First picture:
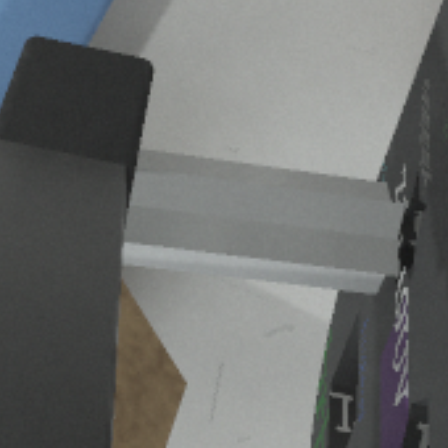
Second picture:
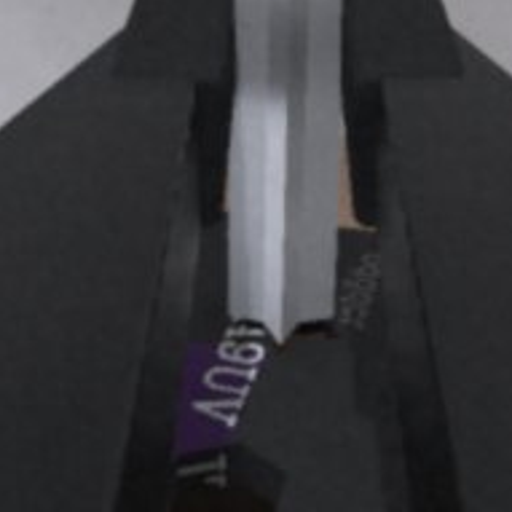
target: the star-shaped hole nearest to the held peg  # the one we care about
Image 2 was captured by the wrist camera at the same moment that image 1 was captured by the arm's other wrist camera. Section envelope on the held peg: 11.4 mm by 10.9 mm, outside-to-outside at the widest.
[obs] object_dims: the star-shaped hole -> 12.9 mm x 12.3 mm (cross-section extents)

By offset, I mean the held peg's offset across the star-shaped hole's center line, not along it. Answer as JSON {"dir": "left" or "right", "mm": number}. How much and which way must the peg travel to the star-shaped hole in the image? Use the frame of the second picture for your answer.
{"dir": "right", "mm": 1.2}
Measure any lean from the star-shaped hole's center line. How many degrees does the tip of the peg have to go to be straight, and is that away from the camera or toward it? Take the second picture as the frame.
9°, toward the camera
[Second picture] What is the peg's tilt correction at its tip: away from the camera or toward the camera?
The tip needs 9° toward the camera.
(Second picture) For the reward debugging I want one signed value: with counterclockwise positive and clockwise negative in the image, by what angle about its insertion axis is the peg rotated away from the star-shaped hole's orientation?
14°
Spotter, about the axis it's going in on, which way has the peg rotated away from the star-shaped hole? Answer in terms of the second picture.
Counterclockwise
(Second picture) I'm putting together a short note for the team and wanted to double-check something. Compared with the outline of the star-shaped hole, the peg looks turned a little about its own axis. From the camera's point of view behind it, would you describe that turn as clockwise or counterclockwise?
Counterclockwise
